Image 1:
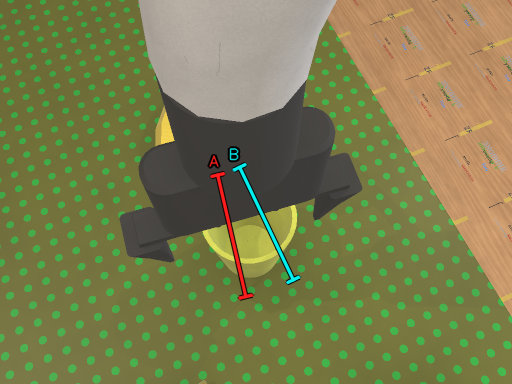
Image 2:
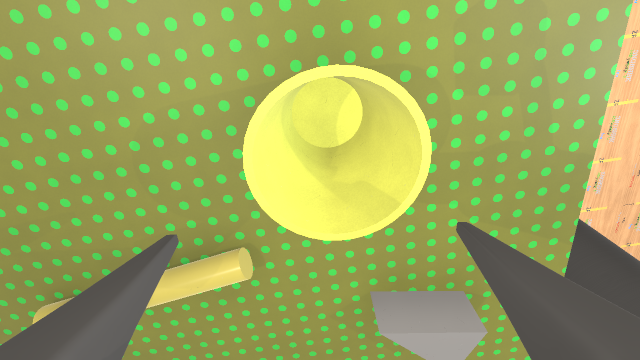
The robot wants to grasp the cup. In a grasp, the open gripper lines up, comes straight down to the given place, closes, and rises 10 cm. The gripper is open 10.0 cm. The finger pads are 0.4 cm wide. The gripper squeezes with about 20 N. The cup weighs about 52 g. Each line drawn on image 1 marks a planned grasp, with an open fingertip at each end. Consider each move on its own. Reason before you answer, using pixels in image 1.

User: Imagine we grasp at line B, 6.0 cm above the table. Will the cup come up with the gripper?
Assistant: Open fingertips: (239, 167) and (293, 279)
Way in: clear.
The fingers overlap it by 2.1 cm from their tips.
Width at the pads: 6.6 cm
Once gripped, the pads press on it about 20° from head-on.
Weight: about 52 g
Center of mass: (249, 235), 1.3 cm horizontally from the middle of where it's gripped
The pads can hold that.
Answer: Yes

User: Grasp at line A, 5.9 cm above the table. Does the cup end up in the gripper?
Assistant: Open fingertips: (217, 175) and (245, 296)
Way in: clear.
The fingers overlap it by 2.2 cm from their tips.
Width at the pads: 6.5 cm
Once gripped, the pads press on it about 20° from head-on.
Weight: about 52 g
Center of mass: (249, 235), 1.4 cm horizontally from the middle of where it's gripped
The pads can hold that.
Answer: Yes
